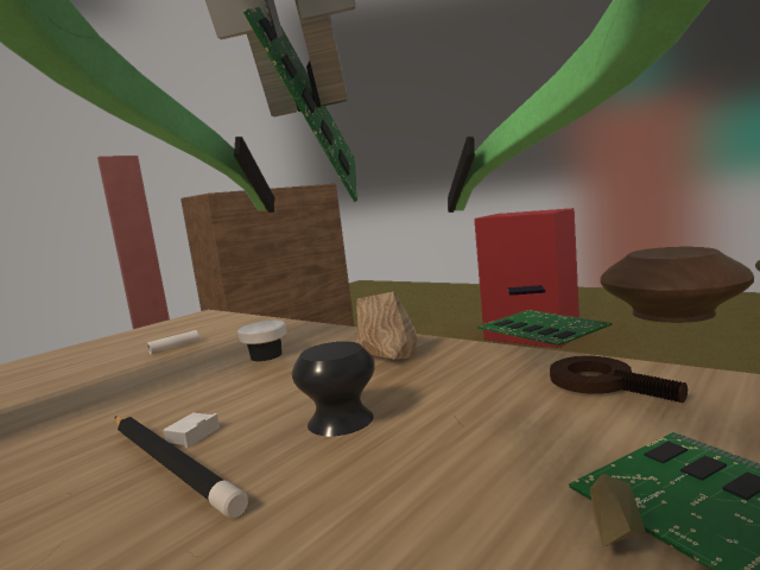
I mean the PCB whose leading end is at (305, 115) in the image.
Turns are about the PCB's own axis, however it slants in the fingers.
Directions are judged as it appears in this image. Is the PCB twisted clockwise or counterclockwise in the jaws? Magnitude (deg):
Counterclockwise, 16°
